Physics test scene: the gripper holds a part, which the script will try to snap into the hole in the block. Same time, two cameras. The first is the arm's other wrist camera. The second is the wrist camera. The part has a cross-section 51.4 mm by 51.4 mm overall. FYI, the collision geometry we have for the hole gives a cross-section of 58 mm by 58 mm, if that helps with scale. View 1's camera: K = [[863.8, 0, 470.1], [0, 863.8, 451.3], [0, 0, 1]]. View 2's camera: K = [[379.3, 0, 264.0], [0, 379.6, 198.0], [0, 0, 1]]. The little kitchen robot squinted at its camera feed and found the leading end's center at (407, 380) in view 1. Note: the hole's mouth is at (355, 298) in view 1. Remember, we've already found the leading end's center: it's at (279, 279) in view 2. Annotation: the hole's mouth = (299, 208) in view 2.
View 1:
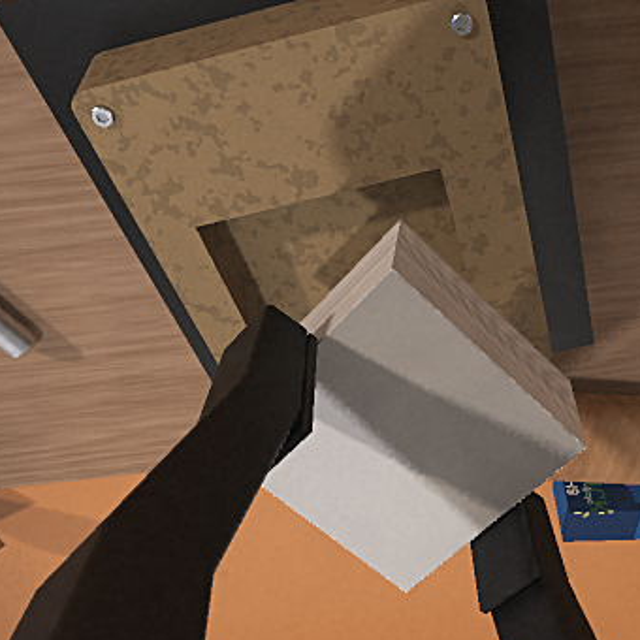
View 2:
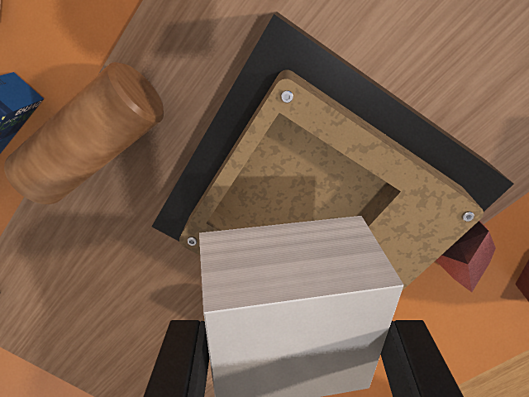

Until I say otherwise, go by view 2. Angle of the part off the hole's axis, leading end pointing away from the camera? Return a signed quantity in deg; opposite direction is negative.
-9

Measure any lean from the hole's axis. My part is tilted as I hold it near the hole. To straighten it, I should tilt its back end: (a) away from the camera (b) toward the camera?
b

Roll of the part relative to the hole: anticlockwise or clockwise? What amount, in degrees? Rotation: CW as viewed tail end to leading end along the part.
Anticlockwise, 32 deg

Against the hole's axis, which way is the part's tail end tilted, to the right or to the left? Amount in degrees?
Right, 14 deg

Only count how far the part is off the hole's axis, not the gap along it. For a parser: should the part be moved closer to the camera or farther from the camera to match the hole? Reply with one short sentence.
It should be moved closer to the camera.

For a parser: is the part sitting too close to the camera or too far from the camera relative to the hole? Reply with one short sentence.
It is too far from the camera.
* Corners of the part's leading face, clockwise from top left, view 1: (400, 218), (569, 380), (412, 513), (243, 381)
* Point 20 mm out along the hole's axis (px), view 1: (354, 350)
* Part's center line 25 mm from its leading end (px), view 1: (401, 436)
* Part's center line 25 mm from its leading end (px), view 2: (297, 342)
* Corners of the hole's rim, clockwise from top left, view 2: (279, 112), (401, 191), (315, 284), (206, 223)
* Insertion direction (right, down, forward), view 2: [0.07, -0.47, 0.88]
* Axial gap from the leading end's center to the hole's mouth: 34 mm
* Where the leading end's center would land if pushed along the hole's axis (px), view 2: (282, 227)
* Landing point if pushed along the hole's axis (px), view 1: (402, 289)
